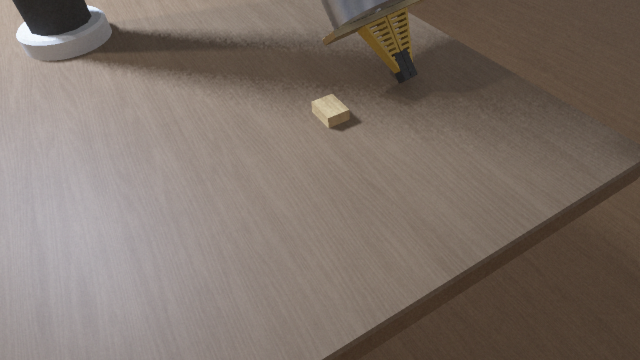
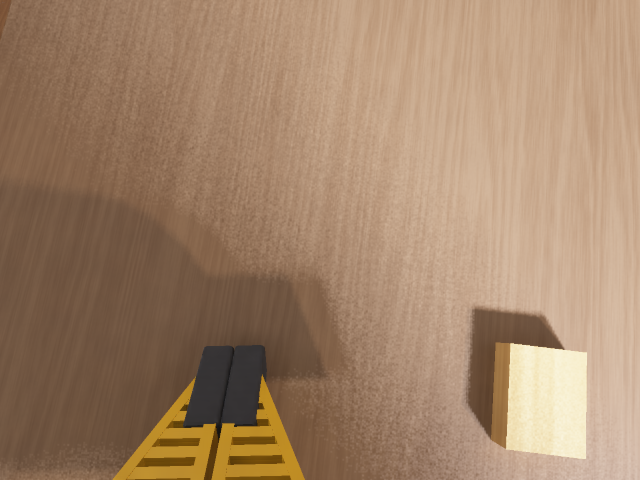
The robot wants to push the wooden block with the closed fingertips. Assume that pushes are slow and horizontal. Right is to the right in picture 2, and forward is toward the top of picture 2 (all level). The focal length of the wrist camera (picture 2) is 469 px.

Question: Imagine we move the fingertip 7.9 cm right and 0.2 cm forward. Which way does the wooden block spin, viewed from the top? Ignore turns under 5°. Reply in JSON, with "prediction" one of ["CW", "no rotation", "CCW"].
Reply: {"prediction": "CW"}

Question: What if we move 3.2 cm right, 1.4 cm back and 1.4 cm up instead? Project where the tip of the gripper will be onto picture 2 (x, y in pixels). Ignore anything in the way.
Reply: [360, 423]
